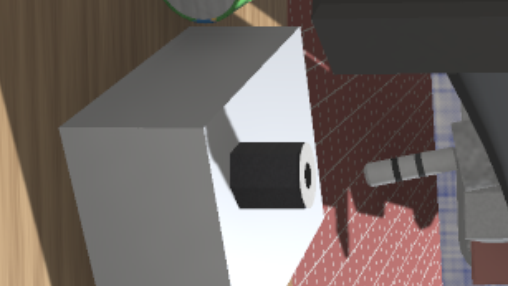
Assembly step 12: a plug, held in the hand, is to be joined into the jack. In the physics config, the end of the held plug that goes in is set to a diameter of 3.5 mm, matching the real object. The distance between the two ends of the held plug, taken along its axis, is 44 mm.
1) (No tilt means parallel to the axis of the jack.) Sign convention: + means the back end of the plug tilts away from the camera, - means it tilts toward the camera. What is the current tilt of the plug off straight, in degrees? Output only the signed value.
+5.2
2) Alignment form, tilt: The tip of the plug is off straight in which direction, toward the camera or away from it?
The tip is off straight by 5.2° toward the camera.
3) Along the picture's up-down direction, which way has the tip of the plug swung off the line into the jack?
Downward
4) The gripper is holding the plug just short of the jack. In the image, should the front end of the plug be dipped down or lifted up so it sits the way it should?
up
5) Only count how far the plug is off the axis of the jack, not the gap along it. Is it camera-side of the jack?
No.
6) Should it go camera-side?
Yes.
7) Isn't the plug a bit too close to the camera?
No
